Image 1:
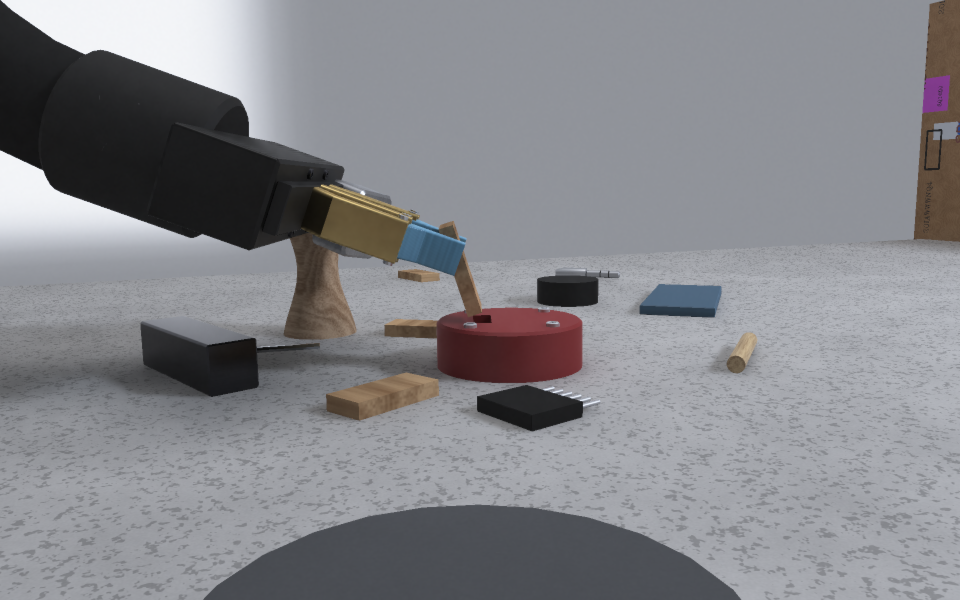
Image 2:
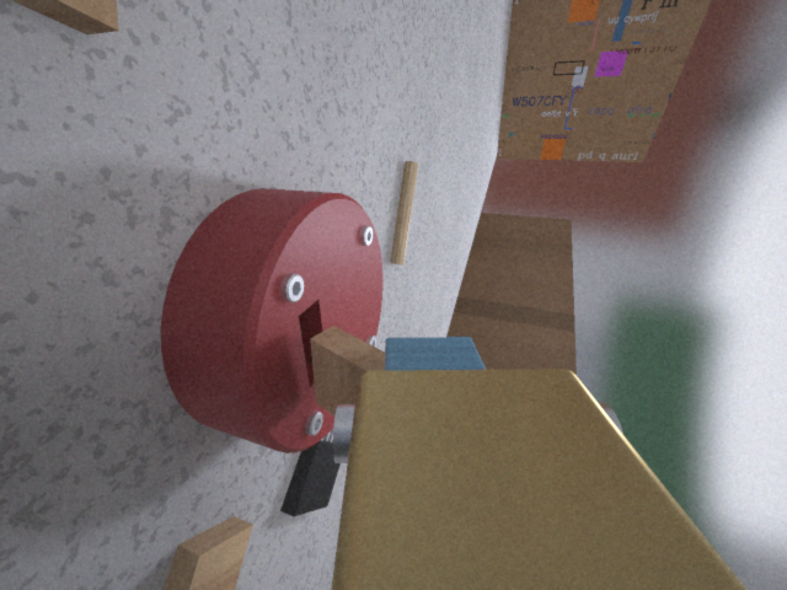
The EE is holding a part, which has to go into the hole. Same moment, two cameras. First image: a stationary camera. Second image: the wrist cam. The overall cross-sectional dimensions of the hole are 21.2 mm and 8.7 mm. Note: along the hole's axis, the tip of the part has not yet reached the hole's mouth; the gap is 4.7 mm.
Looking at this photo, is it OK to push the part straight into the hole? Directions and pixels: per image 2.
No. Tilt the part's rear end 14 degrees up in the image and 11 degrees away from the camera, pivoting on its tip. Move the part 0.0043 m up in the image and 0.0008 m away from the camera. Then slide it straight in.
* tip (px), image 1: [474, 310]
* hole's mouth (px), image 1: [482, 319]
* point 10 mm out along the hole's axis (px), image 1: [481, 298]
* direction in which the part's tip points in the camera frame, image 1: [0.31, 0.93, 0.19]
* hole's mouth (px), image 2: [314, 344]
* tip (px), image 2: [324, 365]
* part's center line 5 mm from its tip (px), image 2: [339, 374]
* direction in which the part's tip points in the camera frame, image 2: [-0.80, -0.32, 0.52]
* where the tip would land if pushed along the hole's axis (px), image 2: [307, 361]
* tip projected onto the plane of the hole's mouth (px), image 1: [475, 320]
